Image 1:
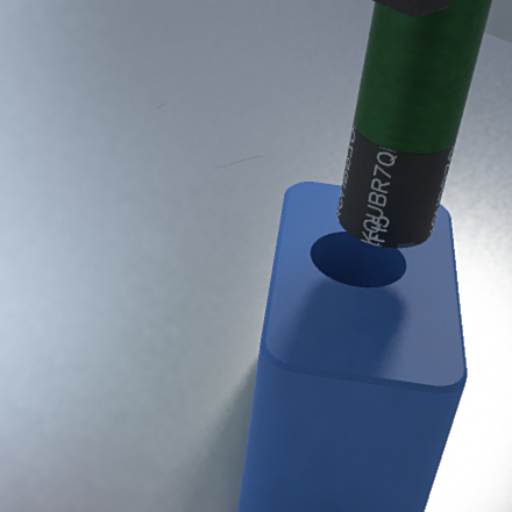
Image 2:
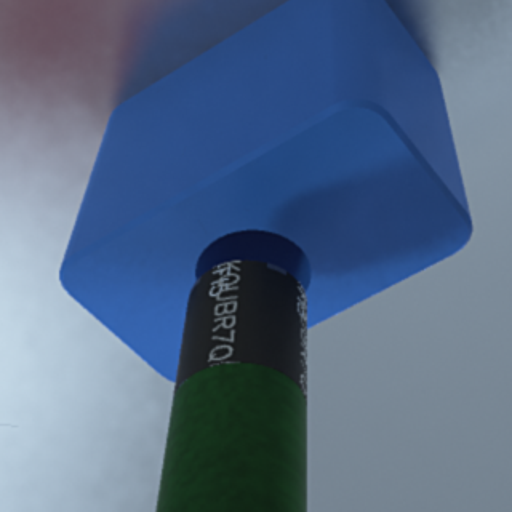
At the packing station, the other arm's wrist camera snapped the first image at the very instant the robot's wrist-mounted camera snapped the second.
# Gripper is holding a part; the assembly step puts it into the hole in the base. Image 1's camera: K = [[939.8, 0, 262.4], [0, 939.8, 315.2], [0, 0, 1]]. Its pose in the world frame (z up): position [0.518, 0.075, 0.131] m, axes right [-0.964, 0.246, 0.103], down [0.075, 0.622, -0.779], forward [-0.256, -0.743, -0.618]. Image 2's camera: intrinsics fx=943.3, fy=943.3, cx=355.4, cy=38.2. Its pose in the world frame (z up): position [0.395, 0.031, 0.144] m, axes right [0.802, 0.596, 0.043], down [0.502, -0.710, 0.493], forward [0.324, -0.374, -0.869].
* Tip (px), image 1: (384, 222)
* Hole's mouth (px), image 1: (358, 258)
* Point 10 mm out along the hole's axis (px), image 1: (367, 215)
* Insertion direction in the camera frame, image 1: [-0.10, 0.78, 0.62]
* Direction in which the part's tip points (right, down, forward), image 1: [-0.10, 0.78, 0.62]
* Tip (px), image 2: (248, 303)
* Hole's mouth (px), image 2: (253, 274)
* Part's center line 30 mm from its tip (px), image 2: (234, 478)
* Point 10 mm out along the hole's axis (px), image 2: (250, 319)
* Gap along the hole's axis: 10.3 mm
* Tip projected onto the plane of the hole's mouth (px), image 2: (251, 256)
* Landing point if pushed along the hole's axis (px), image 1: (374, 266)
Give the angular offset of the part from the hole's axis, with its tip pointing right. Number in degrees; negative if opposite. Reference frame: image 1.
0
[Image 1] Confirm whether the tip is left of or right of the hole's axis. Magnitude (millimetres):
Right, 3.5 mm
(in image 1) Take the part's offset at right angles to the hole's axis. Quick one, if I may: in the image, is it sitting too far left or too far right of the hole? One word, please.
right
